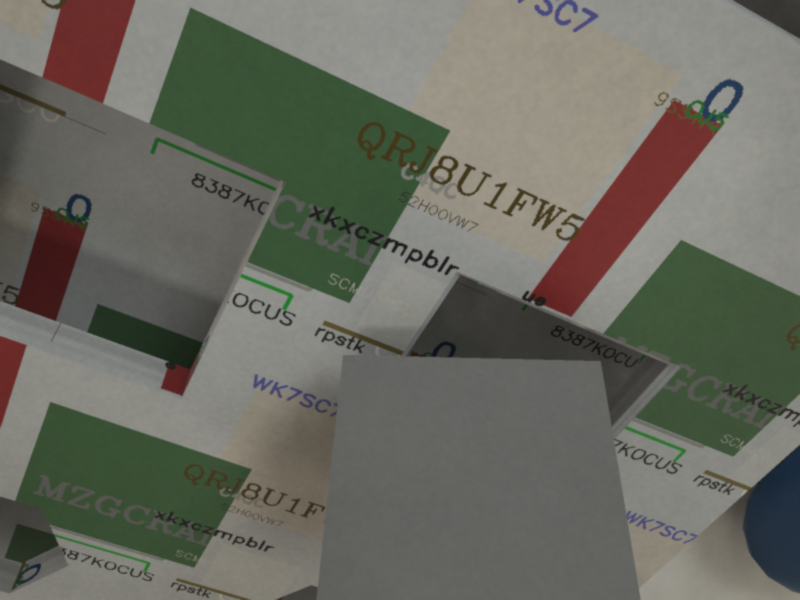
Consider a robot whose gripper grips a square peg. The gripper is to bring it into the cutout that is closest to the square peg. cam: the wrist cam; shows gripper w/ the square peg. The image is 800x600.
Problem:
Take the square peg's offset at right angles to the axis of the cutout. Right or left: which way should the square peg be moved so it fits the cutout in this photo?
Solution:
right

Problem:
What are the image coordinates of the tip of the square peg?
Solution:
[464, 434]

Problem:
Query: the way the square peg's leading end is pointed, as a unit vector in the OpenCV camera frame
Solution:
[0.04, -0.71, 0.70]

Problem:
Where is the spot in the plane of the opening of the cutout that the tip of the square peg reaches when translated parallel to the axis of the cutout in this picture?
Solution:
[463, 413]

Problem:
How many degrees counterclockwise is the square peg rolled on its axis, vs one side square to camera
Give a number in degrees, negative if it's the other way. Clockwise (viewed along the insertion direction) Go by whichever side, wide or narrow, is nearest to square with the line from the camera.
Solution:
-4

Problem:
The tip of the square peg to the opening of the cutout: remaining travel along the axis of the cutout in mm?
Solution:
3.9 mm

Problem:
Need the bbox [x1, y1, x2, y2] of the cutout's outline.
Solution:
[351, 280, 670, 509]

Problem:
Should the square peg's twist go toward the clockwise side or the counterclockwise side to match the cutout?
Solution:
clockwise

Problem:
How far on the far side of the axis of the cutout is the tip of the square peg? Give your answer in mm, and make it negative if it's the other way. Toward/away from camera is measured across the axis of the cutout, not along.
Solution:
0.4

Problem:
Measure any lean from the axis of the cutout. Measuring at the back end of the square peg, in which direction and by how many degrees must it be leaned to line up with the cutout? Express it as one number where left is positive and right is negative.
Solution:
-3°

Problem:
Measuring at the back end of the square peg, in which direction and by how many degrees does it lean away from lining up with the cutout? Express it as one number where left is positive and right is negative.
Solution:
+3°

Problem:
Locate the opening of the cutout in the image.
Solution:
[505, 407]

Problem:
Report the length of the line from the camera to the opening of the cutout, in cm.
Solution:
11.5 cm

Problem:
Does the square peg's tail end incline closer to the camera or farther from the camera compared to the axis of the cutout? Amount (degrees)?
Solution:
farther, 8°

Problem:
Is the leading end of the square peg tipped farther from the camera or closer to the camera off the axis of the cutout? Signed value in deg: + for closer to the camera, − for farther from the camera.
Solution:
8

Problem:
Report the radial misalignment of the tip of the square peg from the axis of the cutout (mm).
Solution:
5.5 mm
